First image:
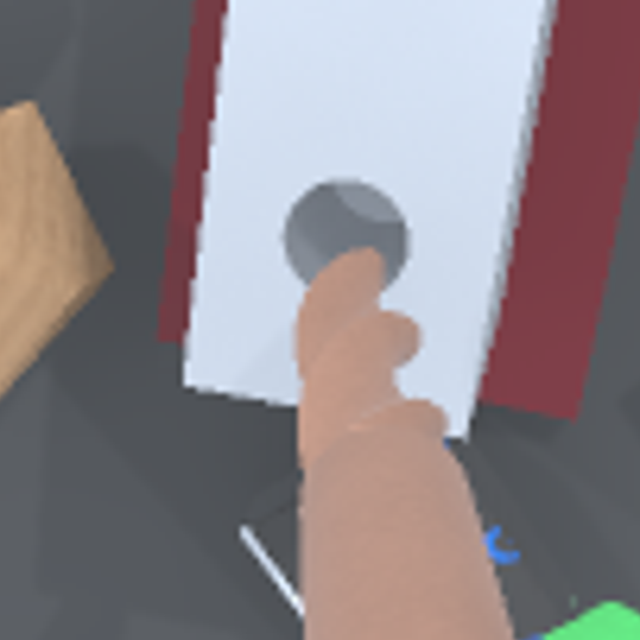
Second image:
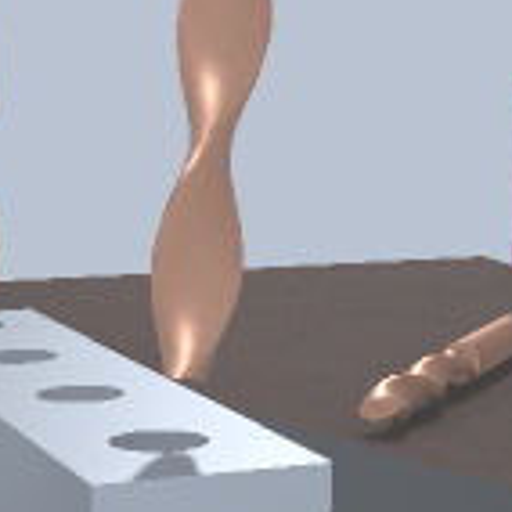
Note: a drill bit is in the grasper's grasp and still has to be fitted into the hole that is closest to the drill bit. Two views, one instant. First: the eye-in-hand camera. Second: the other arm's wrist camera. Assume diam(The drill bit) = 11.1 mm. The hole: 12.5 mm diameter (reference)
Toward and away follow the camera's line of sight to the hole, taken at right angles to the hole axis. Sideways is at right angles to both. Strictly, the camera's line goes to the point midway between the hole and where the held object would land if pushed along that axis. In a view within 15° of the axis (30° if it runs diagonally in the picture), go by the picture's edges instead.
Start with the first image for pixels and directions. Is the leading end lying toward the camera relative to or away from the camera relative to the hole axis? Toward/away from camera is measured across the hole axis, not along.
away

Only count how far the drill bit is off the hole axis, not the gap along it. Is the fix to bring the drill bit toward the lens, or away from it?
Toward the lens, 2 mm.

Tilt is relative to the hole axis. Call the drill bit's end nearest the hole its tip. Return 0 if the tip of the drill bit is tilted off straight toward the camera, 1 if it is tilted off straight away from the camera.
1

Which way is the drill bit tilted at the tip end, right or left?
Left

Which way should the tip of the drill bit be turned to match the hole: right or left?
Right

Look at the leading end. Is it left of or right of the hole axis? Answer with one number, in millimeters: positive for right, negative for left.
+3

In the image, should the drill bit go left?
Yes

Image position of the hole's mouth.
(346, 241)

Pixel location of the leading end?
(350, 300)

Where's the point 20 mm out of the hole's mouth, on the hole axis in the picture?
(310, 305)

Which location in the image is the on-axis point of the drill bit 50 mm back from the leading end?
(375, 448)

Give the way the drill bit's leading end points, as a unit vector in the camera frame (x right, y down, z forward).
[-0.03, -0.42, 0.91]

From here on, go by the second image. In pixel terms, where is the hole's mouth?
(158, 440)

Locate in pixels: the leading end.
(184, 378)

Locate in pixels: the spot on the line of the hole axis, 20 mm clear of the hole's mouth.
(158, 274)

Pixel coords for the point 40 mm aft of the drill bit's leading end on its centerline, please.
(223, 28)

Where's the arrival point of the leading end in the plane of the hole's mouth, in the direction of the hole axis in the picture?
(184, 444)

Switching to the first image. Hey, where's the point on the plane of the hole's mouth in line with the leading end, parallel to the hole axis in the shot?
(363, 275)

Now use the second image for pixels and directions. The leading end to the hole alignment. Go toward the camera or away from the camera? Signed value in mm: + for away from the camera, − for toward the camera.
+2
